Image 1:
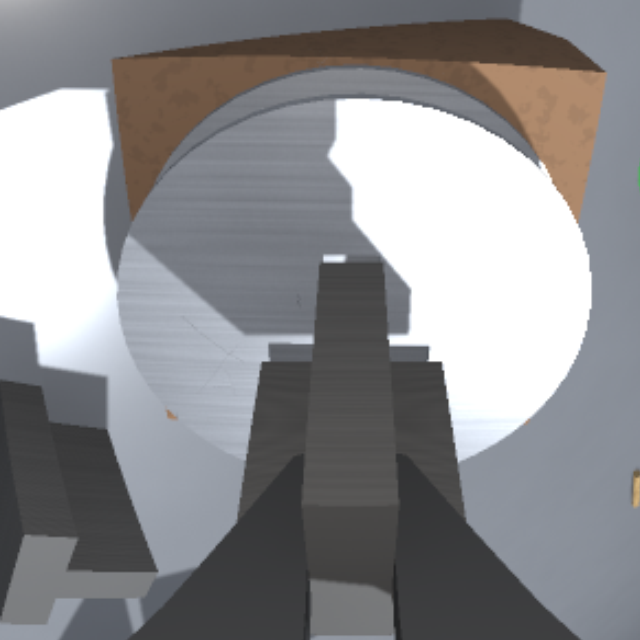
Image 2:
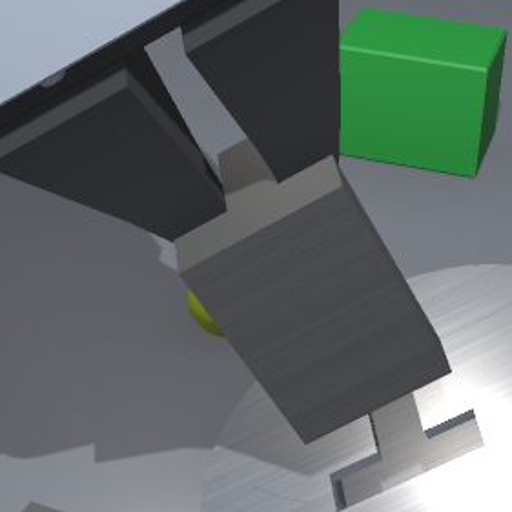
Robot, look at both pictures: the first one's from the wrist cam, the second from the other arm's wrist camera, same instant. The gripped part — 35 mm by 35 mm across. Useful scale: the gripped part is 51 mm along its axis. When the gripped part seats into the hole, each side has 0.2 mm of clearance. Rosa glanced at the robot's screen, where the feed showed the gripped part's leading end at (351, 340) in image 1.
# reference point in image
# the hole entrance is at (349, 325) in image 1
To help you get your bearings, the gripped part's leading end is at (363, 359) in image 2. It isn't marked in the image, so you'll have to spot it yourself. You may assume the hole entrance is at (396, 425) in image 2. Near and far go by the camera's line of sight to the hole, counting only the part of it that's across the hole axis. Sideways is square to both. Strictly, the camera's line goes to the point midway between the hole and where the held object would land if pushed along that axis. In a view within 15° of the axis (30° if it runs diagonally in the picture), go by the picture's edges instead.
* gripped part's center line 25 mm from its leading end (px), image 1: (351, 438)
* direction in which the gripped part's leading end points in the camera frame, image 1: [-0.01, -0.51, 0.86]
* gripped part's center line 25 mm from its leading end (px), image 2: (311, 279)
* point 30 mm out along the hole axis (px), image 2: (337, 334)
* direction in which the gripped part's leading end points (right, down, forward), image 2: [0.44, 0.63, 0.64]
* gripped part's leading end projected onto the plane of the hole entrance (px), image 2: (391, 402)
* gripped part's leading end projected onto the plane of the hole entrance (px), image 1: (351, 294)
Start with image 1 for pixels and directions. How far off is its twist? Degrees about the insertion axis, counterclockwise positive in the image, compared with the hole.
+2
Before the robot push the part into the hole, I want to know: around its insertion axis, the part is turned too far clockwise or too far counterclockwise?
Too far counterclockwise
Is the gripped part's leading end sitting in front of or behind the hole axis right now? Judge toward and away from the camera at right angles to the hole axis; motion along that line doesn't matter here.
in front
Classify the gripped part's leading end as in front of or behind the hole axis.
in front
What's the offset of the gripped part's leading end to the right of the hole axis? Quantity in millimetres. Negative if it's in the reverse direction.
0.4
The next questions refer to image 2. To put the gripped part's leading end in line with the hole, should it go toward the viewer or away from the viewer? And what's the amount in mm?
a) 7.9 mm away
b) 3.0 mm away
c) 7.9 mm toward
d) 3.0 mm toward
c
